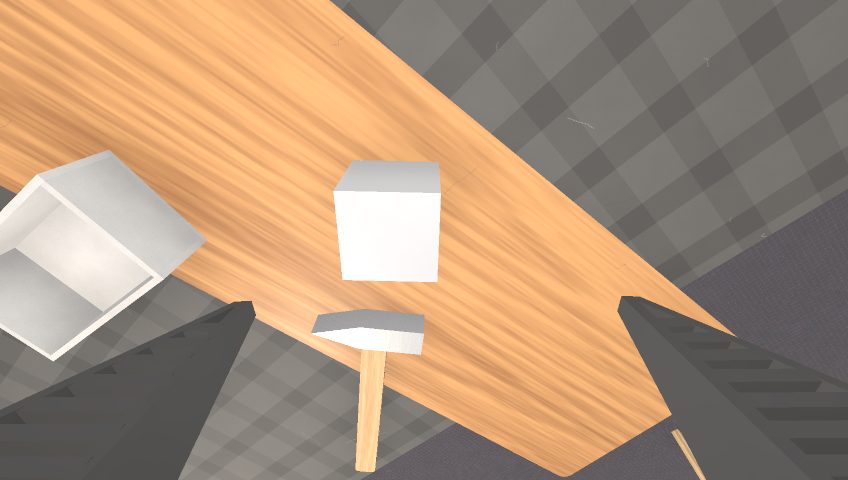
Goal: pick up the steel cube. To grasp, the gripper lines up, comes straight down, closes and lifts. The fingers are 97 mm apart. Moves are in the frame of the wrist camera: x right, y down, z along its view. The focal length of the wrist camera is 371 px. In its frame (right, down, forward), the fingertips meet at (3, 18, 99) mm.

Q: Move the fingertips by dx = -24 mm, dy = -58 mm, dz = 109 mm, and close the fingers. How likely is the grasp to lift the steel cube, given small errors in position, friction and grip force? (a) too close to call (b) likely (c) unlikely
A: a

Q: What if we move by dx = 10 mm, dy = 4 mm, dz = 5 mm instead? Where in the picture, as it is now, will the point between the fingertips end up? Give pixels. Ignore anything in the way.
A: (469, 315)

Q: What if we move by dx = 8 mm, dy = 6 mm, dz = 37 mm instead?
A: (452, 304)
